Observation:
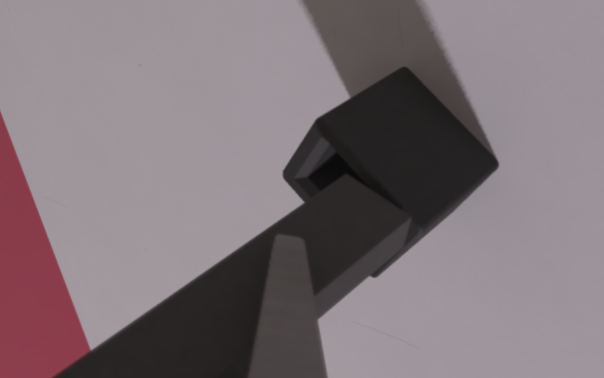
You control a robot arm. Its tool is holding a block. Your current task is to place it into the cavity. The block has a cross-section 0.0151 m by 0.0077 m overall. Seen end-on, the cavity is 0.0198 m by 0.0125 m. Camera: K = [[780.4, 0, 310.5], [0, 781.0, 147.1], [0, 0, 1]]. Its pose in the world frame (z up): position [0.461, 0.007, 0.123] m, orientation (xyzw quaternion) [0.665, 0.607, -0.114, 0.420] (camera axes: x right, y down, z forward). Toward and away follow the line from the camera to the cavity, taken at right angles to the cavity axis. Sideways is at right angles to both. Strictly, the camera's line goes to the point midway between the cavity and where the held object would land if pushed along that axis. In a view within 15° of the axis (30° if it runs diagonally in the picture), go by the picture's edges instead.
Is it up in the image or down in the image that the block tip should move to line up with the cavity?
up
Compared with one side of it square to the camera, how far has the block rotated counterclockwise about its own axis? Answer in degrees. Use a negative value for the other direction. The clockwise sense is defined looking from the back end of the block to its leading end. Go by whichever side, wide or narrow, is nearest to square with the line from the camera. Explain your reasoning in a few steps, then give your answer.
Across its leading end, its midline runs from (349, 189) to (406, 227)
Square to the camera, that would run from (355, 179) to (399, 236)
So it's rolled about 28° counterclockwise
So: 28
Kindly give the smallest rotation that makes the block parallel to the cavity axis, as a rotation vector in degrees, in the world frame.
[1, 0, 0]
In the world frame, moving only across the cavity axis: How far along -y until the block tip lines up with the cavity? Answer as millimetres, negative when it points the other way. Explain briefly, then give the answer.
Move down in the image ≈ -4.6 mm, along [0.83, 0.56, 0.00]
Move farther from the camera ≈ 9.4 mm, along [0.56, -0.83, 0.00]
y: -4.6 × 0.56 + 9.4 × -0.83 = -10.4 mm
So: 10.4
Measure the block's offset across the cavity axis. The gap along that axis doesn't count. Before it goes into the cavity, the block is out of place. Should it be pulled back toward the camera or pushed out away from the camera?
Pushed out
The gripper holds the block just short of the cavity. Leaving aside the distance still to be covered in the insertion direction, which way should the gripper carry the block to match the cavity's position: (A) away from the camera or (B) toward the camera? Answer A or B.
A
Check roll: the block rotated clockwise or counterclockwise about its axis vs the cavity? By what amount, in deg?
20° counterclockwise
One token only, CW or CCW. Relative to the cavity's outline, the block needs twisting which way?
CW
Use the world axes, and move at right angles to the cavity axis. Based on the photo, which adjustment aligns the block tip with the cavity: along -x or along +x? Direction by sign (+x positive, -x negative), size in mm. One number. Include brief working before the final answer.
Move down in the image ≈ -4.6 mm, along [0.83, 0.56, 0.00]
Move farther from the camera ≈ 9.4 mm, along [0.56, -0.83, 0.00]
x: -4.6 × 0.83 + 9.4 × 0.56 = 1.4 mm
So: 1.4
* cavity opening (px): (346, 201)
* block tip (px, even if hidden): (377, 207)
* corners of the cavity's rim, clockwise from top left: (324, 147), (394, 223), (366, 253), (301, 180)
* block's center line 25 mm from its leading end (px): (285, 278)
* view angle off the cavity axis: 52°
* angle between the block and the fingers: 41°
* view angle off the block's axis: 49°
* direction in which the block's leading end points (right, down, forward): [0.66, -0.41, 0.63]
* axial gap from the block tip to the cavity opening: 2.5 mm
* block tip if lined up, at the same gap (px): (338, 207)
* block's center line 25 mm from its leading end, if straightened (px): (284, 279)
